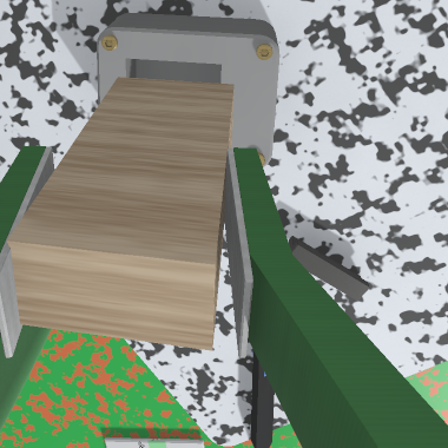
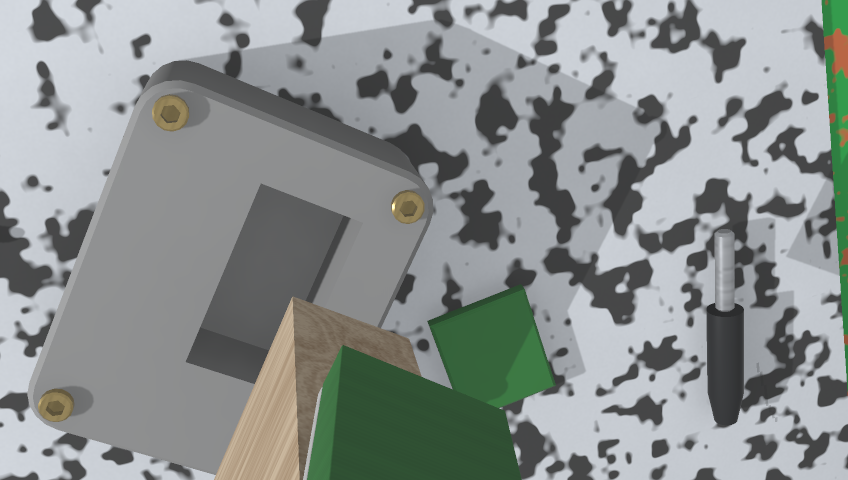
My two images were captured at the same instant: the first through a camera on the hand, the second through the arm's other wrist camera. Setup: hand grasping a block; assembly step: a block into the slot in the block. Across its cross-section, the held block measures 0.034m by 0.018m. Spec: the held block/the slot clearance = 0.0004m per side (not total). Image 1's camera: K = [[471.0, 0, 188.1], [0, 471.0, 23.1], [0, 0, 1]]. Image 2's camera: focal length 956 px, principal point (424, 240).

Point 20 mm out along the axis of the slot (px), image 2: (278, 341)
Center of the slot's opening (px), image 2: (273, 292)
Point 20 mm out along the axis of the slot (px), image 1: (163, 109)
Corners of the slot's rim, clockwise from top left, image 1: (125, 58), (221, 64), (219, 112), (126, 105)
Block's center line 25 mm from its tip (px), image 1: (158, 156)
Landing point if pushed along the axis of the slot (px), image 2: (293, 331)
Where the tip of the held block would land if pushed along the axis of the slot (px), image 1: (188, 71)
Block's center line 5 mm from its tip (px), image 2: (307, 436)
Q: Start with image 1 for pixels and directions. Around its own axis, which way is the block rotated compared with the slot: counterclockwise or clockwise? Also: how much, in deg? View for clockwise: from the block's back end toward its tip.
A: 0°
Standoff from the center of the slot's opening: 31.5 mm
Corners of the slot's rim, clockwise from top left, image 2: (260, 183), (363, 222), (285, 394), (185, 362)
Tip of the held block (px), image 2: (306, 419)
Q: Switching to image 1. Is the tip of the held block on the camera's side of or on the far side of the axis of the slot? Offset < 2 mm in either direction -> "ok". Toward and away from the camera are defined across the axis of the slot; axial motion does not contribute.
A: Camera's side
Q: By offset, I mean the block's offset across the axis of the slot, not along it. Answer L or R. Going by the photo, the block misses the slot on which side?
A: R
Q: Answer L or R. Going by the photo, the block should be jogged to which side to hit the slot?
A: L
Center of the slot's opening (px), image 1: (172, 85)
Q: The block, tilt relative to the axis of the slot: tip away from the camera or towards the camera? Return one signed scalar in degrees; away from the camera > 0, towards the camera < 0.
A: -3
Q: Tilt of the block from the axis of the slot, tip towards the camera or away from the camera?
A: Towards
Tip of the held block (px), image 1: (175, 108)
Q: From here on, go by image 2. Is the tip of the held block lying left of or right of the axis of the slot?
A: Right
